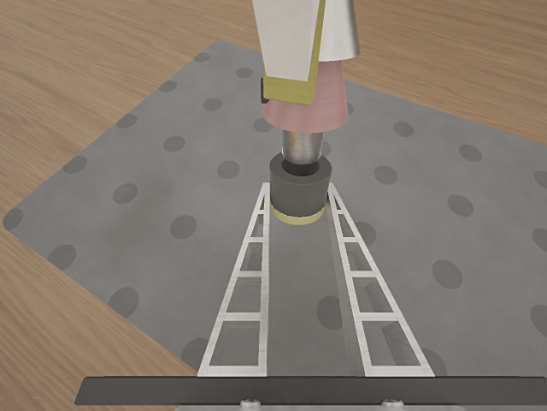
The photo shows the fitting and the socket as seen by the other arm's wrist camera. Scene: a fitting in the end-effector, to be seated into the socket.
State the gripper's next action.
It's lined up and straight, so guide it straight in.
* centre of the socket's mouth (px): (300, 164)
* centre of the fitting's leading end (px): (301, 154)
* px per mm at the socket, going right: 2.3
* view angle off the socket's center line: 56°
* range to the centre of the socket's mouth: 10.3 cm
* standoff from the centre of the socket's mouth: 5.1 mm
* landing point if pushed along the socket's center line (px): (300, 164)
